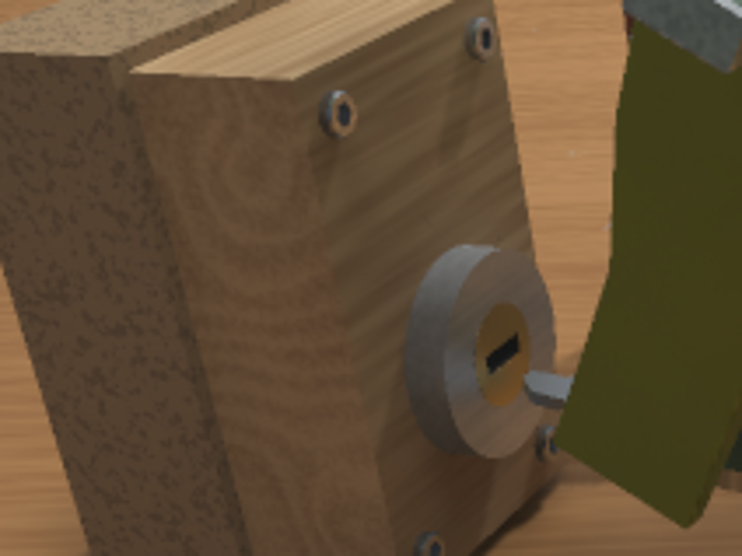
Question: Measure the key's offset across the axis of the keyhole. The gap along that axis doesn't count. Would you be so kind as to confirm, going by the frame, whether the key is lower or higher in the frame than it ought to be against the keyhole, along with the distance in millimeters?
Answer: Lower, 3.0 mm
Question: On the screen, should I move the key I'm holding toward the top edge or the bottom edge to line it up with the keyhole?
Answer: top
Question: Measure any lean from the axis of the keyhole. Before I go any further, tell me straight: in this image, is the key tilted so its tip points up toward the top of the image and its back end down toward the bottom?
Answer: Yes
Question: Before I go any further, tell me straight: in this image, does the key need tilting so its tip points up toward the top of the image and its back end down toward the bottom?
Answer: No
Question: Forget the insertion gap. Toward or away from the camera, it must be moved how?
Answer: Toward the camera
